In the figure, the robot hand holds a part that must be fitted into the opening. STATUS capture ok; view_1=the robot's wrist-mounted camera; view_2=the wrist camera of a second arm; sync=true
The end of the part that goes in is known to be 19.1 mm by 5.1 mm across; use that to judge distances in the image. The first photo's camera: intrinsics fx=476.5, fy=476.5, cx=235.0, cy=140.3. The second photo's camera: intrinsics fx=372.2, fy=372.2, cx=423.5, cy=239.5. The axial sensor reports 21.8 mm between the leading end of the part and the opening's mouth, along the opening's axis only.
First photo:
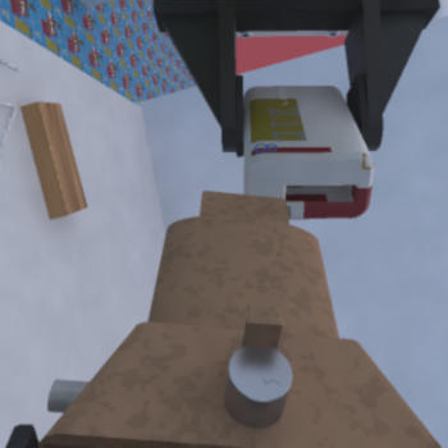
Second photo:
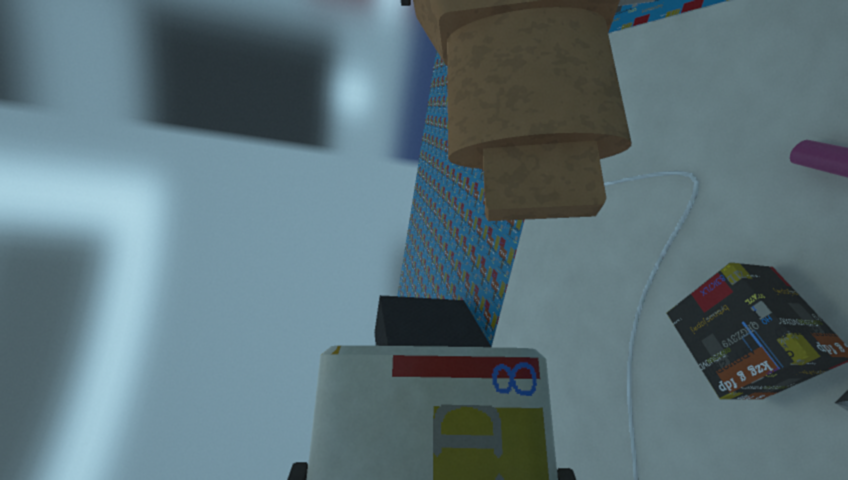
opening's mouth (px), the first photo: x=320, y=195
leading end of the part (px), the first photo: x=243, y=202
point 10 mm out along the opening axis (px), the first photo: x=326, y=217
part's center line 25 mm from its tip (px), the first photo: x=243, y=284
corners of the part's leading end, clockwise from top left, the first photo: x=204, y=190, x=283, y=198, x=280, y=214, x=202, y=207
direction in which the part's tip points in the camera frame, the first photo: [0.01, -0.49, 0.87]
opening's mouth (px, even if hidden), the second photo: x=413, y=351
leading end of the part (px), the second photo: x=543, y=213
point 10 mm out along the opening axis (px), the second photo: x=414, y=297
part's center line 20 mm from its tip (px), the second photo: x=532, y=116
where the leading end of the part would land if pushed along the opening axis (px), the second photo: x=557, y=347
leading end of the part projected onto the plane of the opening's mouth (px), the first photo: x=242, y=154
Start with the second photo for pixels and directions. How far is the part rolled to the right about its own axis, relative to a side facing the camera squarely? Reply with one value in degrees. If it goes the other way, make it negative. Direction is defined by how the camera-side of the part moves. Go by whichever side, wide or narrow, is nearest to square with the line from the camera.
10
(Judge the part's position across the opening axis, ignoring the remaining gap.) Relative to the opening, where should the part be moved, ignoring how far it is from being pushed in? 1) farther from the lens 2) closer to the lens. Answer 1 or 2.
1
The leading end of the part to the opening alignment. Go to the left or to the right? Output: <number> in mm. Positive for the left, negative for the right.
23
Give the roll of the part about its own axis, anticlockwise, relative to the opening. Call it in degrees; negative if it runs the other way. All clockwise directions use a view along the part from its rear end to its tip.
-7
